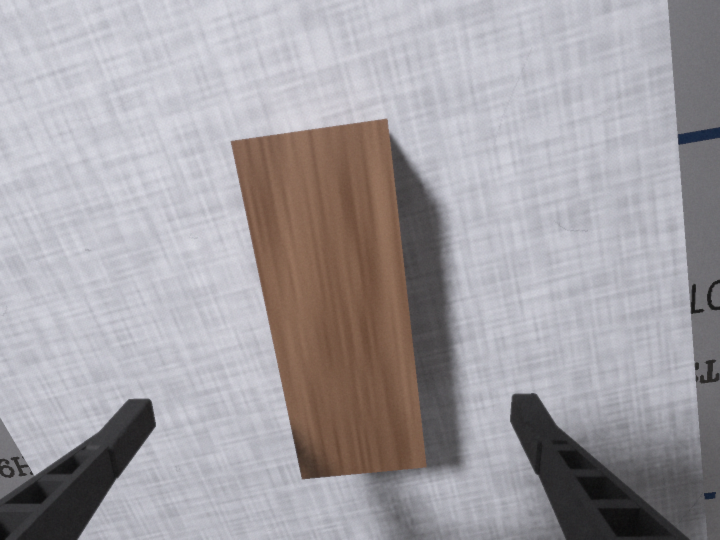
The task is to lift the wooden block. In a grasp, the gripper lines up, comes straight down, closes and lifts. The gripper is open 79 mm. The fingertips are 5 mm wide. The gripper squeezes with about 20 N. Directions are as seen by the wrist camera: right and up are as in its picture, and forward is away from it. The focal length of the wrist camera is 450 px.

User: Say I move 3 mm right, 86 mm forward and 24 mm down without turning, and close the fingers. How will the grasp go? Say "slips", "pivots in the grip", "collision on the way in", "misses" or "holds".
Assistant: holds

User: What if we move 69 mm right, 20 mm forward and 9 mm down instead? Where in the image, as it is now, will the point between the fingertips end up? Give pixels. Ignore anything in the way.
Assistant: (595, 422)

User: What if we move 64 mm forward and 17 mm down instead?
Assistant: (342, 402)

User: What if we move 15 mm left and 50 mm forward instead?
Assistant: (296, 363)

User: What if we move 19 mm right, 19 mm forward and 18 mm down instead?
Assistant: (407, 455)

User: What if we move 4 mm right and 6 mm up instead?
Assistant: (349, 382)

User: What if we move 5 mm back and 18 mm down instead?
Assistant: (329, 503)

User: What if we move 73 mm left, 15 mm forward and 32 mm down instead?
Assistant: (50, 518)

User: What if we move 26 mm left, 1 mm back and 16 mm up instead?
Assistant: (210, 337)
